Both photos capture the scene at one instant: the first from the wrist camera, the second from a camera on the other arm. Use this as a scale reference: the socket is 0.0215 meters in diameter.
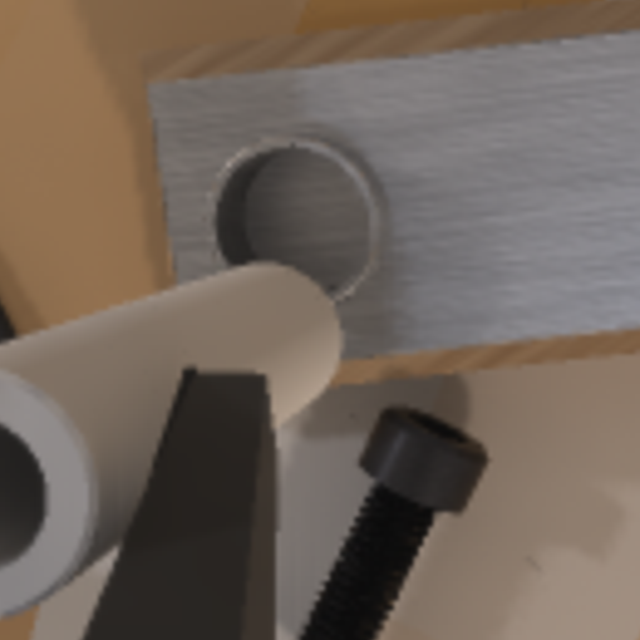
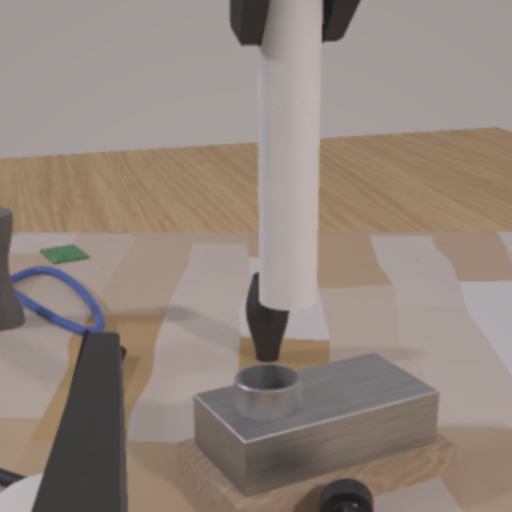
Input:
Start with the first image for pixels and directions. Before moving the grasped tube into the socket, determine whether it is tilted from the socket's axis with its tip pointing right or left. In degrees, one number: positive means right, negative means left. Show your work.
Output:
Tip at (265, 339)
50 mm back along its center line: (171, 388)
If it were straight, that would be at (170, 390)
The difference has a component of 0.6 px right
At about 9.87 px/mm, that's 0.6 / 9.87 = 0.1 mm
Its tail end leans asin(0.1 / 50) = 0° that way
Answer: 0

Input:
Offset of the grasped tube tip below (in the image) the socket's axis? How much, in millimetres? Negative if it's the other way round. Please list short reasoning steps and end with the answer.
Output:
Tip at (265, 339), socket at (292, 224)
Gap along the axis ≈ 33.2 mm
Pushed straight in, it lands at (310, 315)
Its miss has a component of 90.8 px down in the image
Scale that way ≈ 7.21 px/mm
Offset = 90.8 / 7.21 = 12.6 mm
Answer: 12.6
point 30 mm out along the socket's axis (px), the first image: (249, 236)
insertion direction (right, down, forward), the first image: [0.00, -0.15, 0.99]
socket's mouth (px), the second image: (267, 376)
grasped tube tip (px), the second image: (288, 300)
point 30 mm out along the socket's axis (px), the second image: (267, 298)
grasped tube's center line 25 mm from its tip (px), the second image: (288, 227)
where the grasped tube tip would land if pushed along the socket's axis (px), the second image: (287, 389)
